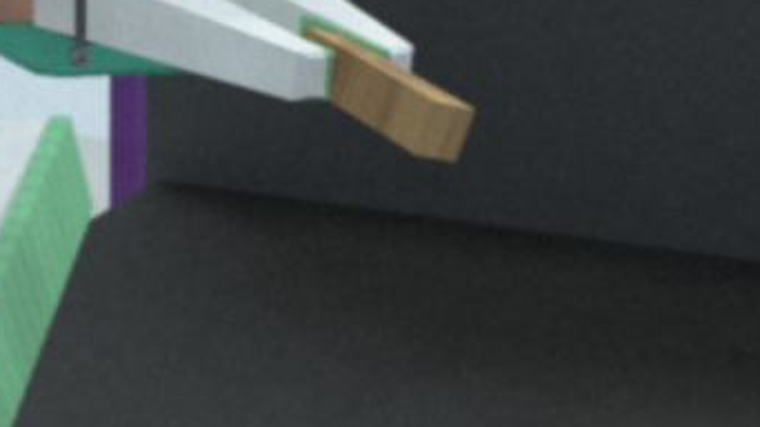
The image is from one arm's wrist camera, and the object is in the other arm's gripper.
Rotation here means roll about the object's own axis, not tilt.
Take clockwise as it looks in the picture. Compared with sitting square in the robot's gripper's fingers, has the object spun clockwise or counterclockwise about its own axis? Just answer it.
clockwise
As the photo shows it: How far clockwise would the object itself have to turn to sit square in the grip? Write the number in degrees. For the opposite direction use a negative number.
-13
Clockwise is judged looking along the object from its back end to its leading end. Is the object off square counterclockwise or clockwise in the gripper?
counterclockwise
